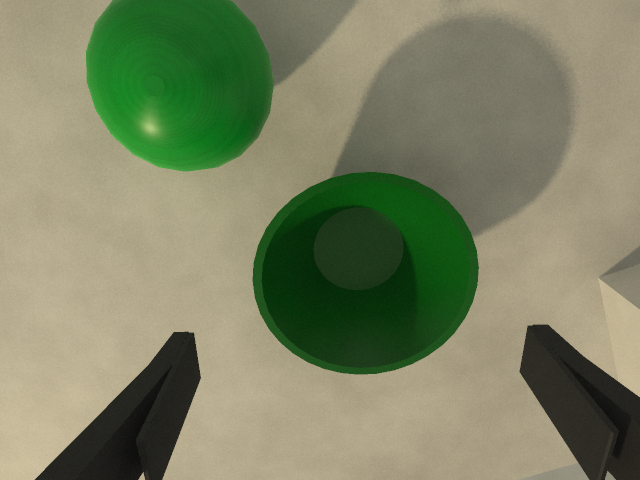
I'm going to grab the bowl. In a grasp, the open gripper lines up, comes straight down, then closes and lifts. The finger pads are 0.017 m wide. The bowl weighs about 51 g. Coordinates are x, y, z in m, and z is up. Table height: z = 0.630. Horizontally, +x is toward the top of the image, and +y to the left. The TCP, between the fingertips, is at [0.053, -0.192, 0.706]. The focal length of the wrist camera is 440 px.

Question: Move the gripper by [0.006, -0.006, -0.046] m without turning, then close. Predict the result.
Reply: It's held firmly, and lifts cleanly.

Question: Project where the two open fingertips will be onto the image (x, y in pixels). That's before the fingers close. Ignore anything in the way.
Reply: [241, 270] and [491, 265]
